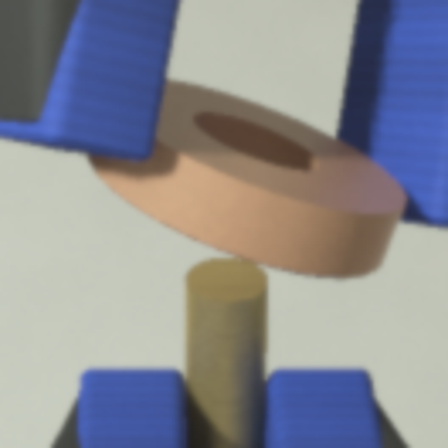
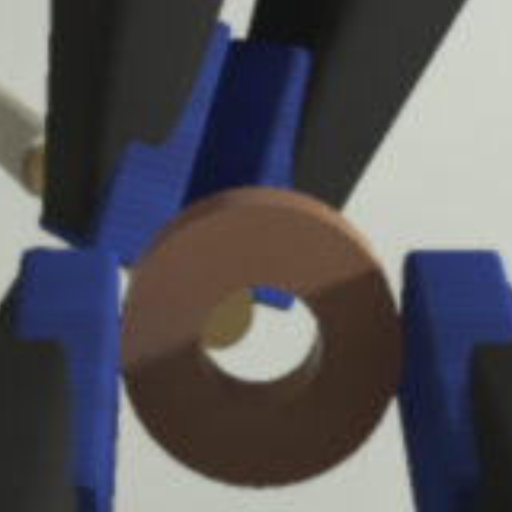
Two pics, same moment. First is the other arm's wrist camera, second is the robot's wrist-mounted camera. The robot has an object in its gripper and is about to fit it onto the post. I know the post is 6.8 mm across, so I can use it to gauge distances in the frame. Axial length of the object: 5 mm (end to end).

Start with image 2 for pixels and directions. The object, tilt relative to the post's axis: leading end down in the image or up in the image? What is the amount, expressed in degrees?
Up, 1°
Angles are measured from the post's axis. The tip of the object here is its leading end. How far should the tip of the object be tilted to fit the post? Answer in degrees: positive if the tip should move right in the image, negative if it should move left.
-21°
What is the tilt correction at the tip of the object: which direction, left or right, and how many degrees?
Left, 21°
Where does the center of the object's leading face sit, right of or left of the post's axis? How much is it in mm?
Right, 0.3 mm
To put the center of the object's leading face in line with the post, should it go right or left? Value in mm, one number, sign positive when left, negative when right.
0.3
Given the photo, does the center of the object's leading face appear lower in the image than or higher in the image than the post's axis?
Higher
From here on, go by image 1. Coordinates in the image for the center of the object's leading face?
(233,203)
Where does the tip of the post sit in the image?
(226,279)
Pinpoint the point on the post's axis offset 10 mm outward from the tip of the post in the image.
(228,166)
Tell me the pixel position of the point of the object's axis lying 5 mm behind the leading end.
(254,145)
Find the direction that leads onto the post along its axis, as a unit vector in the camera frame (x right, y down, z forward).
[0.00, 0.97, 0.26]
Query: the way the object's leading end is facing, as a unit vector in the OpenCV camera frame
[-0.33, 0.94, 0.09]
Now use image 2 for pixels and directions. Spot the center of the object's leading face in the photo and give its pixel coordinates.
(257,322)
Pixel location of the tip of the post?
(222,314)
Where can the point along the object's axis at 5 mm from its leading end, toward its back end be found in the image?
(260,345)
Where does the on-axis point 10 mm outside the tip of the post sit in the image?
(265,351)
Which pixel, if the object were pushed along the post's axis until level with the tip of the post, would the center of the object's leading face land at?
(225,295)
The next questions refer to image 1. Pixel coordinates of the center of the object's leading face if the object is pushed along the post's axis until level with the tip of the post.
(231,290)
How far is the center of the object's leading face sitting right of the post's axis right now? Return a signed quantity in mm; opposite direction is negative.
0.4
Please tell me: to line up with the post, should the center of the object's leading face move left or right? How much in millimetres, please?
Left, 0.4 mm
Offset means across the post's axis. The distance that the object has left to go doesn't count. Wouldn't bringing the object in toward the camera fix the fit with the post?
No
